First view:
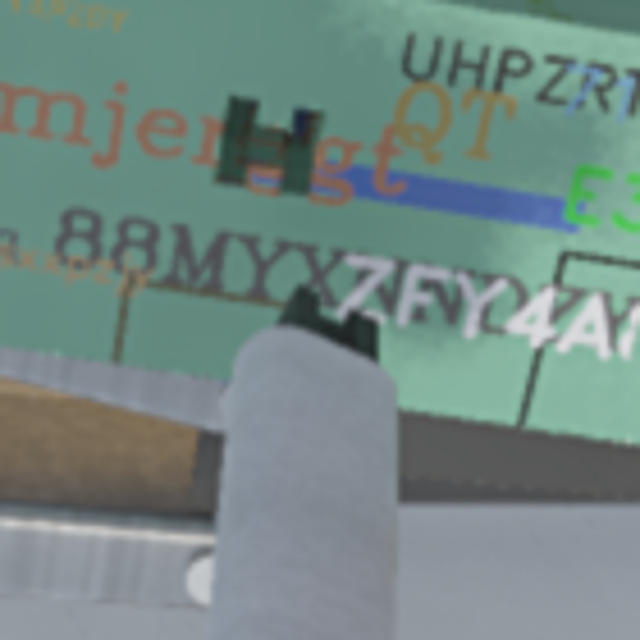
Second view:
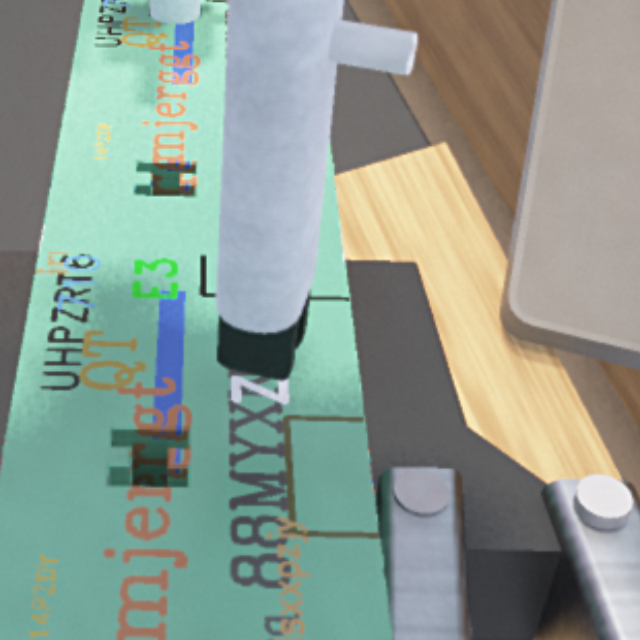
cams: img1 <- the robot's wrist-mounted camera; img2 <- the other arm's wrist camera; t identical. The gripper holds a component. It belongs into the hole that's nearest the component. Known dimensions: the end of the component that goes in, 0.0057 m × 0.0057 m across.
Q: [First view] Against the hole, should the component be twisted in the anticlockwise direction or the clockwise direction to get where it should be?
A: anticlockwise

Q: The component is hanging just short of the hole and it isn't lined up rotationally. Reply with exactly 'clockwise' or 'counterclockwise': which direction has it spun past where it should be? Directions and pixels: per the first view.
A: clockwise

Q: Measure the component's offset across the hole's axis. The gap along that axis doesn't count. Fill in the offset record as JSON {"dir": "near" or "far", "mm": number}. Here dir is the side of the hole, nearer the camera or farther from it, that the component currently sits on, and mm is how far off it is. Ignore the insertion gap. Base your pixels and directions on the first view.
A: {"dir": "far", "mm": 9}

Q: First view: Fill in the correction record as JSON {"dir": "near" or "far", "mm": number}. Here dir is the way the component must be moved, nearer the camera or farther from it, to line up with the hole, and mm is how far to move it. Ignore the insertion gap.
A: {"dir": "near", "mm": 9}

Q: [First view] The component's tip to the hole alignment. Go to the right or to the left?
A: Left

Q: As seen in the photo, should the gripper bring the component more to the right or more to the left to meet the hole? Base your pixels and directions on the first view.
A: It should bring it more to the left.

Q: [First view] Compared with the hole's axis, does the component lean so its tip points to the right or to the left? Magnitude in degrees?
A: 1.8° right

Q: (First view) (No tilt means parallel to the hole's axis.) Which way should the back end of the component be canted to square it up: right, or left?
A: It should be canted right.
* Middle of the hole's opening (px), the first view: (269, 148)
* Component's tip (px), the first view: (319, 328)
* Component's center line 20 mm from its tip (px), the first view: (309, 501)
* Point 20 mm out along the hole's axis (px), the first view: (265, 306)
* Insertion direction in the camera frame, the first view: [-0.02, -0.62, 0.79]
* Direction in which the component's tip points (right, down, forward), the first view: [0.01, -0.61, 0.79]
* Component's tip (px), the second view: (261, 355)
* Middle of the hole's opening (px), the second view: (149, 455)
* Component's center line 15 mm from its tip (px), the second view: (273, 199)
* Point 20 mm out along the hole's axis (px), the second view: (149, 249)
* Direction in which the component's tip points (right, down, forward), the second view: [-0.03, 0.78, 0.63]
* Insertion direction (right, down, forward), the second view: [-0.03, 0.79, 0.61]
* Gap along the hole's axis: 7 mm
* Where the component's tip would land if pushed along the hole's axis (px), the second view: (257, 415)
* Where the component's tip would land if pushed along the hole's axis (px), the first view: (319, 278)

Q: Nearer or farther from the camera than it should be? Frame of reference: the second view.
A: farther

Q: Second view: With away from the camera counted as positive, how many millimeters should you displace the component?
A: -5 mm
